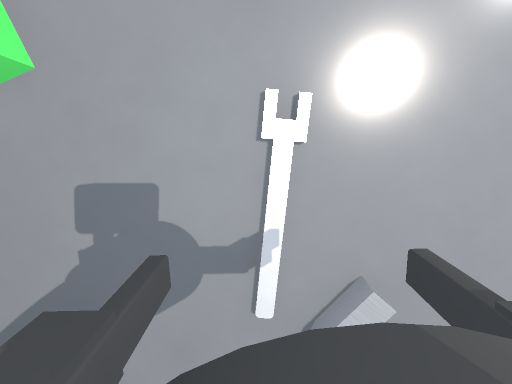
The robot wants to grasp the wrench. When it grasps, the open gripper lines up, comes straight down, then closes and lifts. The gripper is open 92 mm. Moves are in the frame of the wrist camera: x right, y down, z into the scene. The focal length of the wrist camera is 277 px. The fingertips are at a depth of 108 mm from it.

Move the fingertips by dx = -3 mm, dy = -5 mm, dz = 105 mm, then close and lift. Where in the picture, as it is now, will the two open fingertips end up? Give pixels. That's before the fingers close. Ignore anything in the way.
(209, 225) and (328, 222)

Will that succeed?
No.

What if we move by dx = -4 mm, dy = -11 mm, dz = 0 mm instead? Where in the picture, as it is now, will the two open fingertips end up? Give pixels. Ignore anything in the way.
(158, 242) and (394, 236)

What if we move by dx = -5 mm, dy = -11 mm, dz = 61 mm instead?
(193, 225) and (344, 221)
